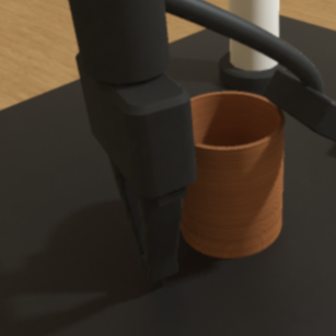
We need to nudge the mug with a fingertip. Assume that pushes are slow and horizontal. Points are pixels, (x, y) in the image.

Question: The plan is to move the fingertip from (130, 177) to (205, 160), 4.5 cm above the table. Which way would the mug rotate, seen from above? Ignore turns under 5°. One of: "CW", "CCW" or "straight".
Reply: CW
